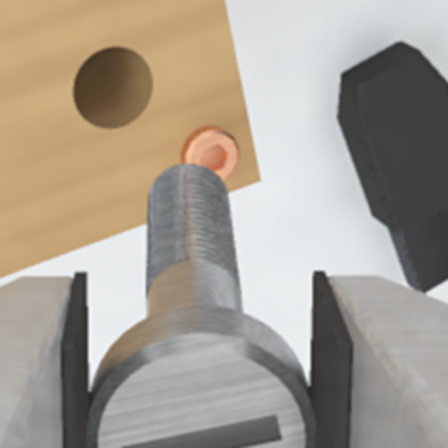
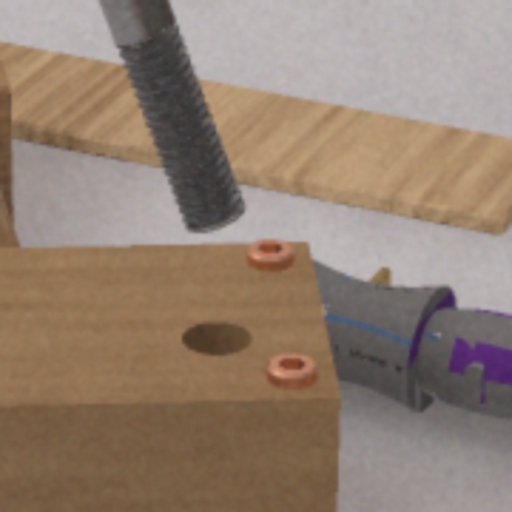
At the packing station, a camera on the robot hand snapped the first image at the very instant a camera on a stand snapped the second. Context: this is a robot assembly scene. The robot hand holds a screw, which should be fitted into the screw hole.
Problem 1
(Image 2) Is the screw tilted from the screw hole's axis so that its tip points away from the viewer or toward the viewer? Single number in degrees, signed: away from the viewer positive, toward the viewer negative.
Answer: -5

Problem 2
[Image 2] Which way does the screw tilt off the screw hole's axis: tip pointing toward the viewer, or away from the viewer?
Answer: toward

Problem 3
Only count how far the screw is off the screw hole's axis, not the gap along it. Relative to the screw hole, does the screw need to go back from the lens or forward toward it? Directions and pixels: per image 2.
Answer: Back from the lens, 6 mm.

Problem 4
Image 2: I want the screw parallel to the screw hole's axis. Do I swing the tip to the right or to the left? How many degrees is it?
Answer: 20° left
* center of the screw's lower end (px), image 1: (188, 201)
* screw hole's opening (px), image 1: (113, 88)
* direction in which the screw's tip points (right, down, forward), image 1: [-0.02, -0.39, 0.92]
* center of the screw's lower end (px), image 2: (216, 219)
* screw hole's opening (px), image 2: (216, 338)
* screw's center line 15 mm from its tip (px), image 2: (173, 106)
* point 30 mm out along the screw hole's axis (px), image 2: (219, 116)
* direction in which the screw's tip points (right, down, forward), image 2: [0.33, 0.83, 0.46]
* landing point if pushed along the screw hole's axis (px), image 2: (215, 360)
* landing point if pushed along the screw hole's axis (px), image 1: (120, 139)

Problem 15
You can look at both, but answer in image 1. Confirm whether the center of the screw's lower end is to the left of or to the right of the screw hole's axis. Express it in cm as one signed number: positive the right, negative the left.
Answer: 0.1

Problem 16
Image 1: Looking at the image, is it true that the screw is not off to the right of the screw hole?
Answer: No
